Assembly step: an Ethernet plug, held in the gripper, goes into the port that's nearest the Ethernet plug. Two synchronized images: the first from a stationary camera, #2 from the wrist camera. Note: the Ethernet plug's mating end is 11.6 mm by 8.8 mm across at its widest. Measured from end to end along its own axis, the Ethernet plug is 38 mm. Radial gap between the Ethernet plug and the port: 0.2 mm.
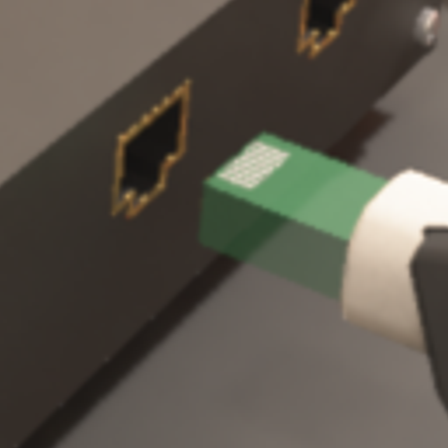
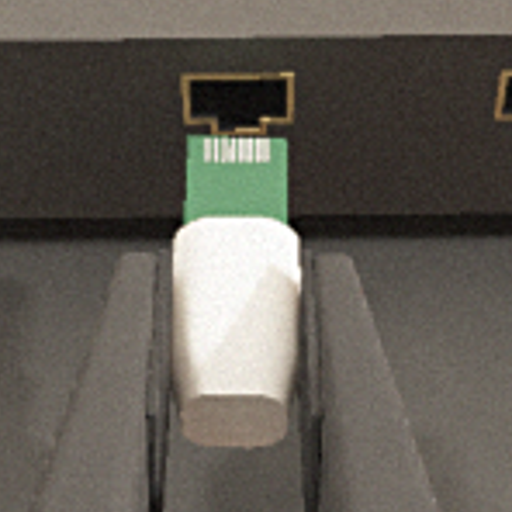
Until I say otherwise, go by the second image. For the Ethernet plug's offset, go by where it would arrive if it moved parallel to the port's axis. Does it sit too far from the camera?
Yes.
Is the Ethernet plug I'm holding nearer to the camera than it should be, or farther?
It's farther than it should be.
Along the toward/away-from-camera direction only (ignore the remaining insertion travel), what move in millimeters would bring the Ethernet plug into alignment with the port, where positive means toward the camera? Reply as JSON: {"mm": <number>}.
{"mm": 1}
